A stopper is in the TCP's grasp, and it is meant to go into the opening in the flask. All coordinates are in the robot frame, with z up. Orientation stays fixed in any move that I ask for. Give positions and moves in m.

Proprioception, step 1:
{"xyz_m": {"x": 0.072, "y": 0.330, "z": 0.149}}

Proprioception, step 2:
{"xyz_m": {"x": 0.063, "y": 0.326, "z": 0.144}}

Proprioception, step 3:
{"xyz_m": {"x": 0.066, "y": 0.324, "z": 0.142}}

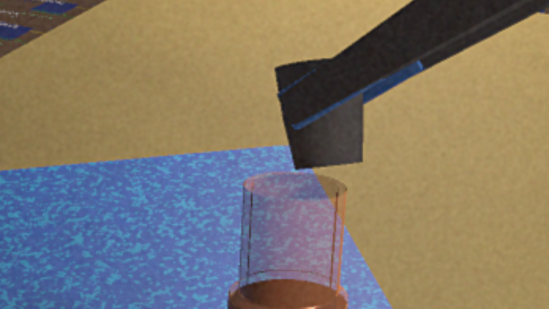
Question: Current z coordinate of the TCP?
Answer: 0.142 m
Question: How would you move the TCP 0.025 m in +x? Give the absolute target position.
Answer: {"x": 0.091, "y": 0.324, "z": 0.142}
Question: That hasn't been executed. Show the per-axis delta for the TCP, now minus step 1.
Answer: {"x": -0.006, "y": -0.006, "z": -0.007}
